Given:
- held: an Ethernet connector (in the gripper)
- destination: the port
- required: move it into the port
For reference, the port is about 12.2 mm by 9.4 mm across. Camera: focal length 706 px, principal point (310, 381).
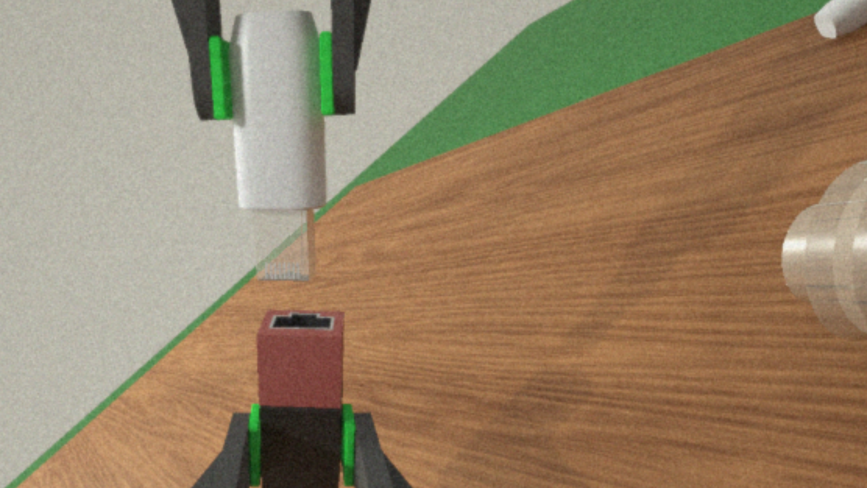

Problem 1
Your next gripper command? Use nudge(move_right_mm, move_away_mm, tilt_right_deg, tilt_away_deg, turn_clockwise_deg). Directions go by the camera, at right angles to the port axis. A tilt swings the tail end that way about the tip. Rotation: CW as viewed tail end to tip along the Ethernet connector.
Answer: nudge(3.3, -6.2, 2, -3, -9)
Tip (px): (286, 277)
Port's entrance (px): (302, 322)
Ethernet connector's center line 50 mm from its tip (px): (274, 21)
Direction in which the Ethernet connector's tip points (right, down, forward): [0.04, 0.93, 0.36]
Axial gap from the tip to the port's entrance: 8.2 mm
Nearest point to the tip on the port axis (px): (302, 285)
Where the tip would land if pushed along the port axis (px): (287, 313)
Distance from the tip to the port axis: 7.0 mm
